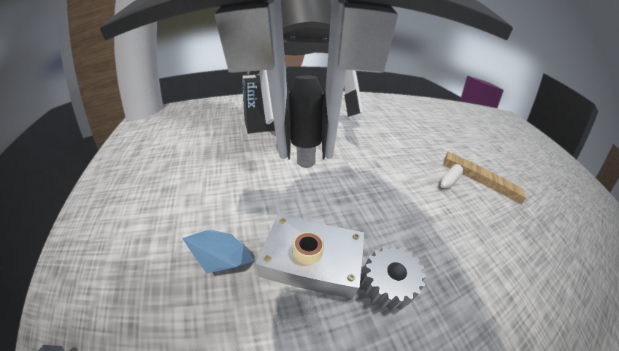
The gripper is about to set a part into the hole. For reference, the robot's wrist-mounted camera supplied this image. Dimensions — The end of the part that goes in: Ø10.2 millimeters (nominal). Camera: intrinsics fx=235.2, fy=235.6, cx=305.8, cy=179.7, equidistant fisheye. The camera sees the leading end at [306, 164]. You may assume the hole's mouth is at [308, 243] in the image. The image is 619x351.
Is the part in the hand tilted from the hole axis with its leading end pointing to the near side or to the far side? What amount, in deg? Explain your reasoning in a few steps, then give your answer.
If it were straight, the part would be seen about 56° from end-on
It's seen about 60° from end-on
Its rear end leans 60 - 56 = 4° to the far side, so its leading end points to the near side
Answer: near side, 4°
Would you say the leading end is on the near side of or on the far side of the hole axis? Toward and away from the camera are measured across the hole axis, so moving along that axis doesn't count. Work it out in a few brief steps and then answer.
Leading end at [306, 164], hole at [308, 243]
Gap along the axis ≈ 40.0 mm
Pushed straight in, it lands at [301, 215]
Its miss has a component of 27.9 px to the far side
Scale that way ≈ 1.22 px/mm
Offset = 27.9 / 1.22 = 22.9 mm
Answer: far side
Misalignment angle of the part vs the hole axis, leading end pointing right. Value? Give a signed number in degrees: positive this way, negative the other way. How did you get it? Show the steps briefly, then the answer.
Leading end at [306, 164]
30 mm back along its center line: [306, 111]
If it were straight, that would be at [310, 113]
The difference has a component of 4.8 px left
At about 2.06 px/mm, that's 4.8 / 2.06 = 2.3 mm
Its rear end leans asin(2.3 / 30) = 4° that way, so its leading end points right
Answer: 4
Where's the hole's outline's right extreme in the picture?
[317, 244]
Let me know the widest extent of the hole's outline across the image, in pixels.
19 px
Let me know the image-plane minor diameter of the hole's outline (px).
15 px
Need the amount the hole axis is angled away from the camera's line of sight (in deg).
36°
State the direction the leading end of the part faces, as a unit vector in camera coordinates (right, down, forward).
[0.00, 0.83, 0.56]
